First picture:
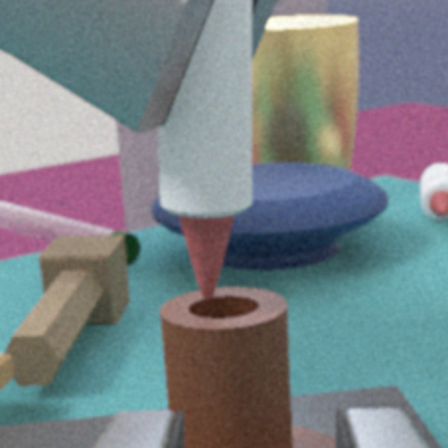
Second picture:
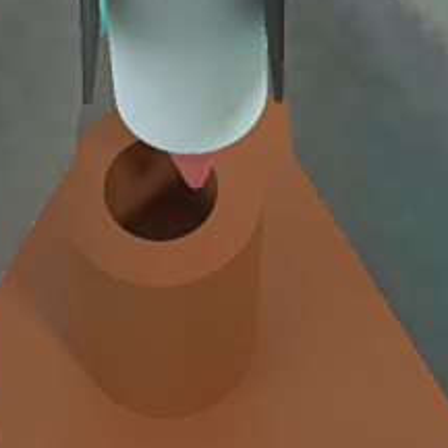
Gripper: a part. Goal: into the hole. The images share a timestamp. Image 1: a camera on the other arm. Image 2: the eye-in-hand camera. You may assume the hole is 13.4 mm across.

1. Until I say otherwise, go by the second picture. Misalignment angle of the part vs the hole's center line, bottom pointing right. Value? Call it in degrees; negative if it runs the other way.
1
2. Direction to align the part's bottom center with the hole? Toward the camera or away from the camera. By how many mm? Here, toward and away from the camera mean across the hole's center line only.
1 mm away
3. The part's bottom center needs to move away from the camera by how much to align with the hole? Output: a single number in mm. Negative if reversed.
1
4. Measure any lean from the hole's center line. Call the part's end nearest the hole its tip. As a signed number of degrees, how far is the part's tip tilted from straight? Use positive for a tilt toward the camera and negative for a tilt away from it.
+3°
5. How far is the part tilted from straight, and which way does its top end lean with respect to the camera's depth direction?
3 degrees, top end away from the camera
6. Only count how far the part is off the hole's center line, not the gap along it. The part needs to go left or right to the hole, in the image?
Left
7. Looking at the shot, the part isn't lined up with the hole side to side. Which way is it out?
Right
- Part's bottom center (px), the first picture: [207, 296]
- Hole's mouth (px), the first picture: [223, 306]
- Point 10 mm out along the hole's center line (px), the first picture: [220, 255]
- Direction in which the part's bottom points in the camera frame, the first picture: [0.00, 0.93, 0.36]
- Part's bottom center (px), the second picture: [195, 179]
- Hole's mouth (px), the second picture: [160, 187]
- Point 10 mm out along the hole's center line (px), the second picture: [158, 140]
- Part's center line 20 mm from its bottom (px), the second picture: [190, 73]
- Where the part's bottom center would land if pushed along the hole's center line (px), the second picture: [195, 194]
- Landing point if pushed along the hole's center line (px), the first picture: [208, 313]
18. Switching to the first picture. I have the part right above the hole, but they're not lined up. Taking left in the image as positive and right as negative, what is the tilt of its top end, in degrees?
-3°
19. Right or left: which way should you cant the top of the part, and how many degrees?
Left, 3 degrees
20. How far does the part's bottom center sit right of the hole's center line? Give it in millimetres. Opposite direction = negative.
-3
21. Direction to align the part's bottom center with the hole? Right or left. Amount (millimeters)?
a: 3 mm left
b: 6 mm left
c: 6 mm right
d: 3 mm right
d
